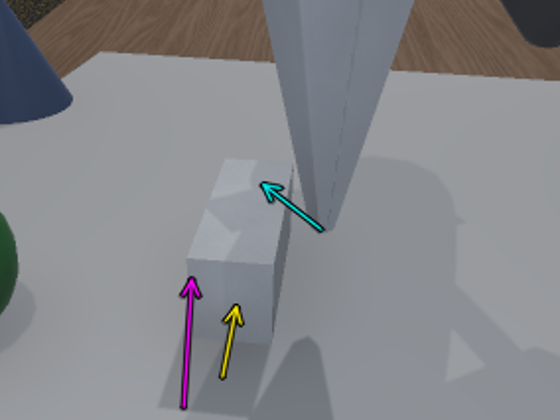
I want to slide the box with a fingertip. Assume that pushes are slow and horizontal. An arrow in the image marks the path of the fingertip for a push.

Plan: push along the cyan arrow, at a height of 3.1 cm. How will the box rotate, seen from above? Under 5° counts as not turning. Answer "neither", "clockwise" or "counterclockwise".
counterclockwise
